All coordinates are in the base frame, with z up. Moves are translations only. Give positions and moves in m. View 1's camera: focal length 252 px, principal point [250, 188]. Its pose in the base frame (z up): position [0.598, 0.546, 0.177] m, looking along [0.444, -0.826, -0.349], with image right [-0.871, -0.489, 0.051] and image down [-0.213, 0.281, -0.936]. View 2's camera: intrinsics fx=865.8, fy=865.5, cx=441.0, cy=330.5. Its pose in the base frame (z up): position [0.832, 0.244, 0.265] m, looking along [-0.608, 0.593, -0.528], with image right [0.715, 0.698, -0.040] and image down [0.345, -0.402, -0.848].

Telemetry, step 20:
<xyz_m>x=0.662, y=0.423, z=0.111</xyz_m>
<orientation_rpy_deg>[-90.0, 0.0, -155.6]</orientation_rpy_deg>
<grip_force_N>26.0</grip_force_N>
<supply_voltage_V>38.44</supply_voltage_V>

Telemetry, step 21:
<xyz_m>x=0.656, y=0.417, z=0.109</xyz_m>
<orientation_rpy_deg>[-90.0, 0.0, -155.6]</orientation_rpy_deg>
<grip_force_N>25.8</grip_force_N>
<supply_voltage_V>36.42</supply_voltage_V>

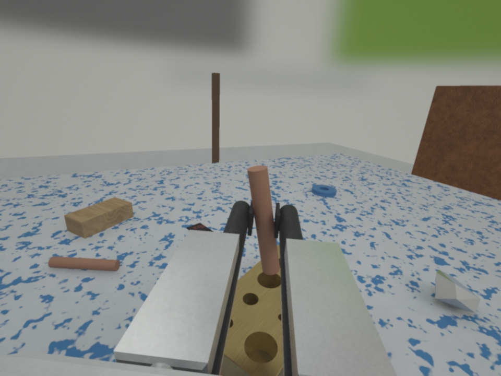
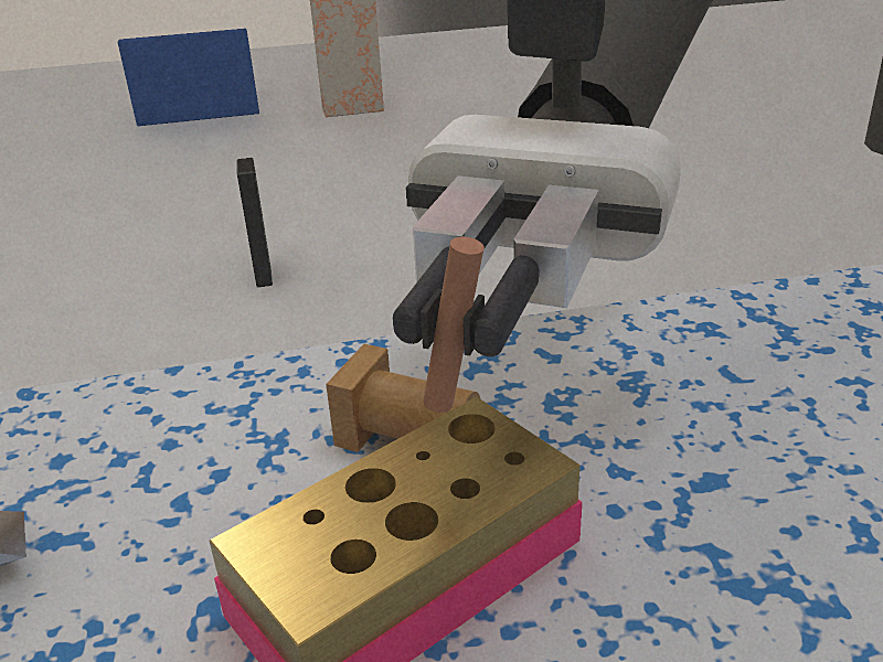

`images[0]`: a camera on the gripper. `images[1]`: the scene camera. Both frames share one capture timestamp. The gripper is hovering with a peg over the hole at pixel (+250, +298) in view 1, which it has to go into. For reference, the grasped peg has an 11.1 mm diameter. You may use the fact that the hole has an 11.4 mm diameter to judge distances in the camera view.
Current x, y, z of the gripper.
x=0.656, y=0.417, z=0.109
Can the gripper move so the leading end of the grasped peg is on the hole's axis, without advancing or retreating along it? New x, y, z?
x=0.670, y=0.416, z=0.109
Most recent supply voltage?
36.42 V
